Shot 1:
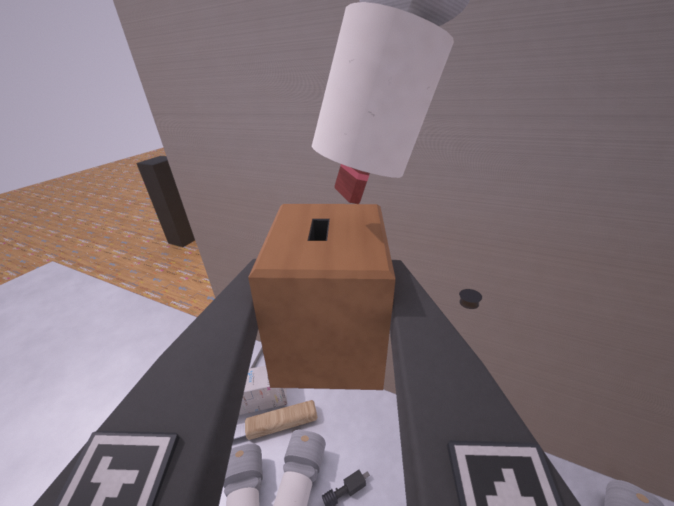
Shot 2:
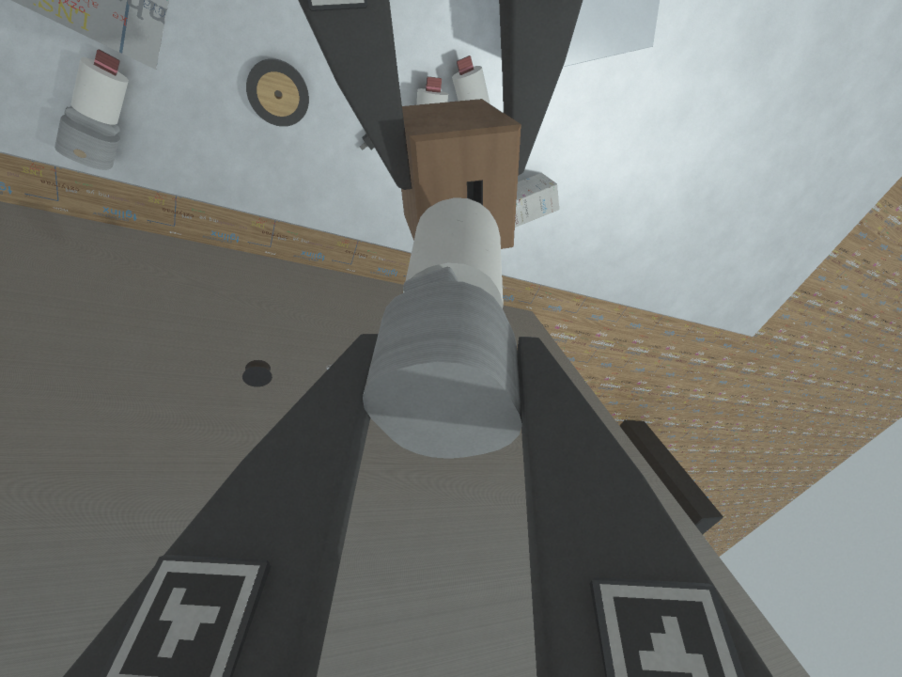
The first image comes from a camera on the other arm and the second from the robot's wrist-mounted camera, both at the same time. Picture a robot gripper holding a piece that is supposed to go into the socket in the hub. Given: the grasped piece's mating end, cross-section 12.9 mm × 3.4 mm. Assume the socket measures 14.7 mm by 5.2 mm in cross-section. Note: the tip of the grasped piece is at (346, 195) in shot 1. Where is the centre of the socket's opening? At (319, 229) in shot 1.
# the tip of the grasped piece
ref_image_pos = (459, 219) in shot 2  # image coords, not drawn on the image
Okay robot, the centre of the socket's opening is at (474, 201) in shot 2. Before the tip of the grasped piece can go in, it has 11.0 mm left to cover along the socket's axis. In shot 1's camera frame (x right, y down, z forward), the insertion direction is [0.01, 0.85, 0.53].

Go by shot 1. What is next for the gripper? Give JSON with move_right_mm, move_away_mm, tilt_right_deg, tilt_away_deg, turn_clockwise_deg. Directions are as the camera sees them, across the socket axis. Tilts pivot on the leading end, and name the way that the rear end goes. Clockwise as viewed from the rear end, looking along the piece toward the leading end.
{"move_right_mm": -8.7, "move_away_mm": -0.6, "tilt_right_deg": -17, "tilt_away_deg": -5, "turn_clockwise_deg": 23}
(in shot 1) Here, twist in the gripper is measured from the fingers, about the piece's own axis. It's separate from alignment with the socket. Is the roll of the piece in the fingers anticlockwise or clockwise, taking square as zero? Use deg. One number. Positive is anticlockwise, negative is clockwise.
23
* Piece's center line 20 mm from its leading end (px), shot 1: (366, 129)
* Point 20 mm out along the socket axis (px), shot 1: (316, 167)
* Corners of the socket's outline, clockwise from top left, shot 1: (313, 218), (328, 219), (325, 240), (308, 240)
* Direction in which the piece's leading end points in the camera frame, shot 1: [-0.28, 0.86, 0.43]
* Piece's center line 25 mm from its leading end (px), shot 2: (456, 262)
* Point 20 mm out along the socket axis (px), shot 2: (491, 224)
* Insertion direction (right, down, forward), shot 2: [-0.23, -0.61, 0.76]
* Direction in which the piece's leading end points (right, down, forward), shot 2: [0.06, -0.72, 0.70]
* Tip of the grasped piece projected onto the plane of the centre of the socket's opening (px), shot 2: (452, 207)
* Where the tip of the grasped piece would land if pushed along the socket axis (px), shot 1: (345, 227)
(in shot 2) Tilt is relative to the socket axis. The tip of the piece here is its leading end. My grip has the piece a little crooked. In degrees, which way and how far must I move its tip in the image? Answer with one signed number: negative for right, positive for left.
16°
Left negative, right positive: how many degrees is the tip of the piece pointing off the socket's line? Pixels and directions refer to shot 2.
16°
